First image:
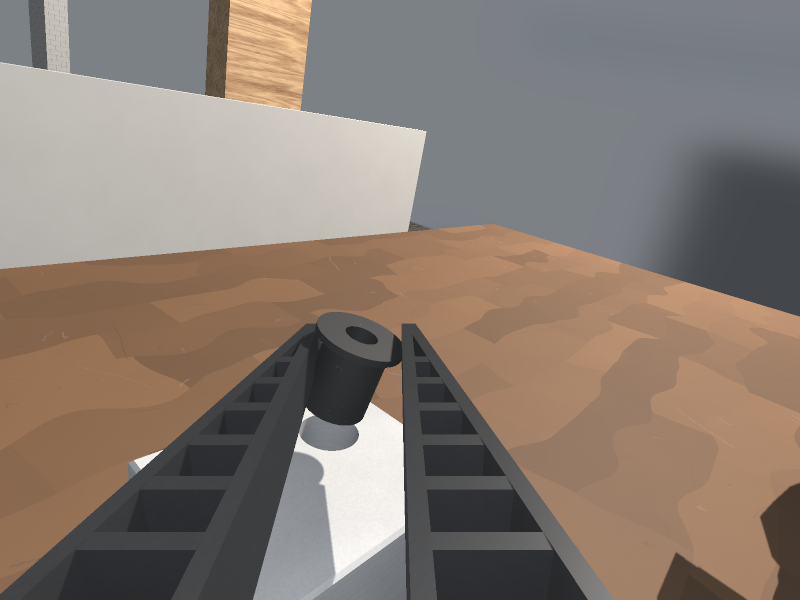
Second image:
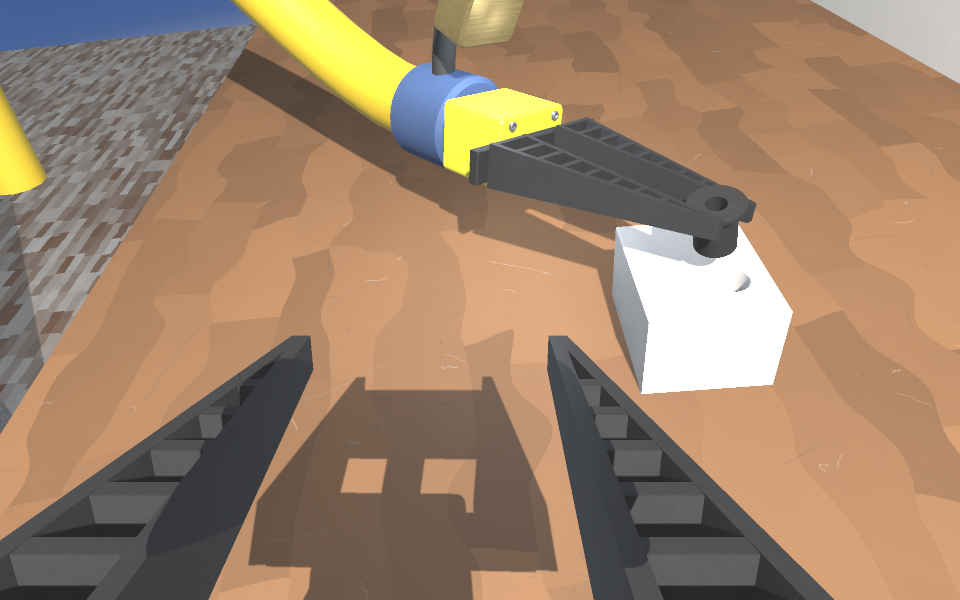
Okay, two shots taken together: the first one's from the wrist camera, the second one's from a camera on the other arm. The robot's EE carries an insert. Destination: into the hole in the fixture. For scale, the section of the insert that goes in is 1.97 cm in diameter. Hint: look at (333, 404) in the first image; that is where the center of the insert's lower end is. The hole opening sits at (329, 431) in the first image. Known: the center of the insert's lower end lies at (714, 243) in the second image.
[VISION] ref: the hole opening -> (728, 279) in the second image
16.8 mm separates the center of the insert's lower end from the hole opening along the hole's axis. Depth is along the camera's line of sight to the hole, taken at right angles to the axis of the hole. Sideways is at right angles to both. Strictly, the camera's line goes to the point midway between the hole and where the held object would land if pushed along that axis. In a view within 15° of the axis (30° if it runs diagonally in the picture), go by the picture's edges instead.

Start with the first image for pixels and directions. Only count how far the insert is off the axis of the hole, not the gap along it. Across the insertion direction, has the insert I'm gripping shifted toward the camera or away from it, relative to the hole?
It has shifted toward the camera.

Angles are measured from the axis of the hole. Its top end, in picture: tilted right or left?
right

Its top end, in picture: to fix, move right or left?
left
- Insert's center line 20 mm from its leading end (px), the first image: (356, 348)
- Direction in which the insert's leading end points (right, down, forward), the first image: [-0.37, 0.87, 0.32]
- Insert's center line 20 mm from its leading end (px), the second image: (716, 211)
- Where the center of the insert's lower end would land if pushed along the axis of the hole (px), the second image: (710, 272)
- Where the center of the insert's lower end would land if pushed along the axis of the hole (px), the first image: (326, 450)
